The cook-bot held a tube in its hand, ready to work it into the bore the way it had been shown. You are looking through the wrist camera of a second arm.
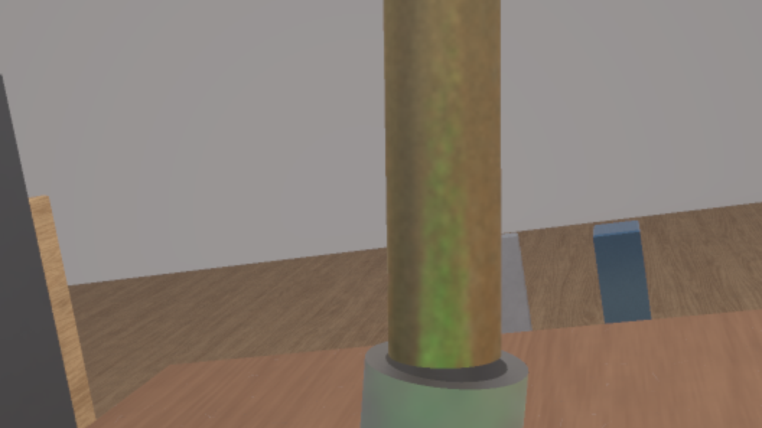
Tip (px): (444, 353)
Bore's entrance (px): (446, 361)
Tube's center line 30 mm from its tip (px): (442, 45)
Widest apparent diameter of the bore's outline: 122 px
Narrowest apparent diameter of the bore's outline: 37 px
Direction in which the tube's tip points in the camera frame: [0.02, 0.99, 0.10]
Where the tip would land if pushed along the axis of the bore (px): (443, 371)
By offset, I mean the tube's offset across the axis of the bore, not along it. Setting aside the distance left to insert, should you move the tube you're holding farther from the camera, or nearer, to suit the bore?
Farther
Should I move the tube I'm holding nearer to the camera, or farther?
I should move it farther.
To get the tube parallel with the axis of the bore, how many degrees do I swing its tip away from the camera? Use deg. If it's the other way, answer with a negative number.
3
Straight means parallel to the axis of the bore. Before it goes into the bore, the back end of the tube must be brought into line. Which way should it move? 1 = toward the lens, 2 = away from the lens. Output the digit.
1
